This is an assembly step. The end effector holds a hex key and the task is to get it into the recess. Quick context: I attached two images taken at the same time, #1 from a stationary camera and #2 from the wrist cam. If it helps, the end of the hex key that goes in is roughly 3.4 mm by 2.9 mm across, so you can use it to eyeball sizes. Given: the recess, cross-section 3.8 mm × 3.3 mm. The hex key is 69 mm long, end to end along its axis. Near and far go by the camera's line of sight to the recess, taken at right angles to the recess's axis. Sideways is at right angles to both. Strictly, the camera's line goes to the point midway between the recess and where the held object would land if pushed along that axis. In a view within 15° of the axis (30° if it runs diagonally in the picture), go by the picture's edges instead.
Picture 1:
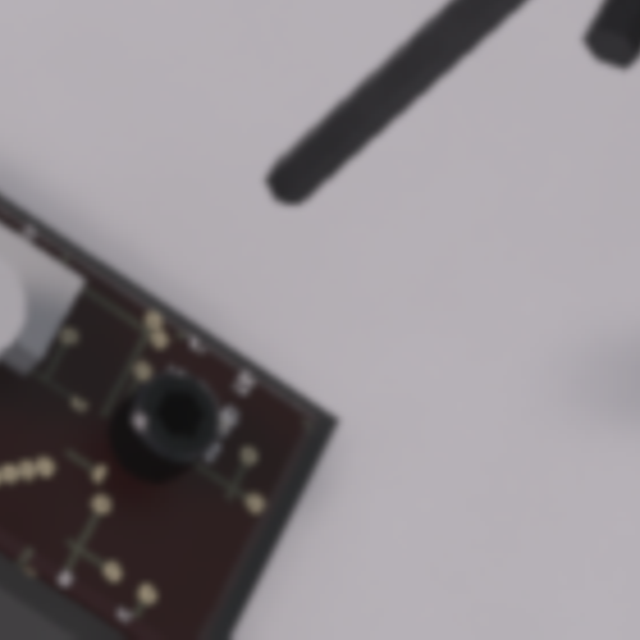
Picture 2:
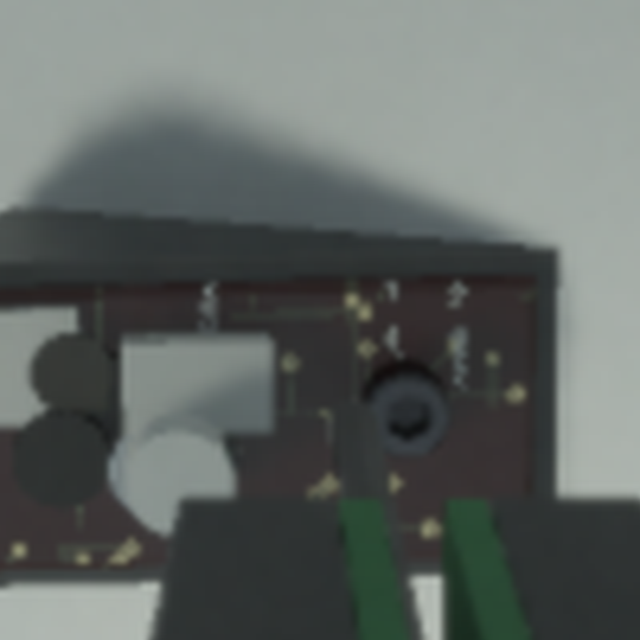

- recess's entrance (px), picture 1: [180, 414]
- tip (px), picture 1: [285, 185]
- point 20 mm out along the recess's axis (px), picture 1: [300, 309]
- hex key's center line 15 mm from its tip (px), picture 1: [382, 97]
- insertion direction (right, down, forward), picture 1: [-0.40, 0.46, 0.80]
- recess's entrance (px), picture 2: [408, 418]
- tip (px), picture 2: [351, 420]
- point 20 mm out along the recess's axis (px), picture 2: [428, 494]
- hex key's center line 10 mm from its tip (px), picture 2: [359, 461]
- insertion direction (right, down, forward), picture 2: [0.00, -0.28, 0.96]
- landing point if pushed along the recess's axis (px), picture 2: [336, 342]
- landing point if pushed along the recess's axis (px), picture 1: [153, 306]
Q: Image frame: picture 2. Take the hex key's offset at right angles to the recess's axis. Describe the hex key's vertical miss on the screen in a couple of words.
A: Too far up
